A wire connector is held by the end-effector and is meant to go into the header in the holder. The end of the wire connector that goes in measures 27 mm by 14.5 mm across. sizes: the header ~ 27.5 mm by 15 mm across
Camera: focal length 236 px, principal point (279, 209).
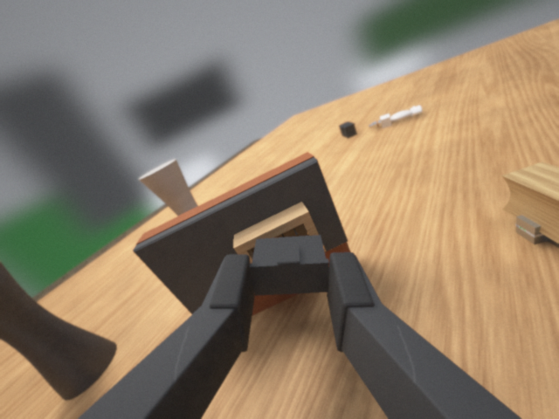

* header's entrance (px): (281, 249)
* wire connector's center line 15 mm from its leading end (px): (289, 275)
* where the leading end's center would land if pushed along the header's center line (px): (287, 246)
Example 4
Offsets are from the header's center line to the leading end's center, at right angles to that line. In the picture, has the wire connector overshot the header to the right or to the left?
It has overshot to the right.
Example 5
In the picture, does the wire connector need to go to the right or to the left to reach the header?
It needs to go to the left.
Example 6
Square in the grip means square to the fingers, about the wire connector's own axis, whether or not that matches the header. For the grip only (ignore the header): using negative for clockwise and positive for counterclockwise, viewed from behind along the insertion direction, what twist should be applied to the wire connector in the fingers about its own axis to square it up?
-3°
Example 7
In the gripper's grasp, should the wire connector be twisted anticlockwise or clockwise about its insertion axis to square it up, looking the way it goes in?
Clockwise
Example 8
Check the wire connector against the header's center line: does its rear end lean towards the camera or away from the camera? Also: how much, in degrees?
away, 2 degrees
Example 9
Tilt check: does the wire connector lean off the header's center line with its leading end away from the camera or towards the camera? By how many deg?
towards, 2 degrees
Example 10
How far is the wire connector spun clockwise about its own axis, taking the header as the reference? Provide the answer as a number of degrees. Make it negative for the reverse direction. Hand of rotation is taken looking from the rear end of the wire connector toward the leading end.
19
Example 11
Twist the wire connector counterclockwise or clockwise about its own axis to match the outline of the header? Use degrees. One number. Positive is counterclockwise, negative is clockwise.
19
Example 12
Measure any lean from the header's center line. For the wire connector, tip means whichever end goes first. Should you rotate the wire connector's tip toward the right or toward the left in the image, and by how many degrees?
Toward the left, 12°
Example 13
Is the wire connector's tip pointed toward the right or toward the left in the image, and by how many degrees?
Toward the right, 12°
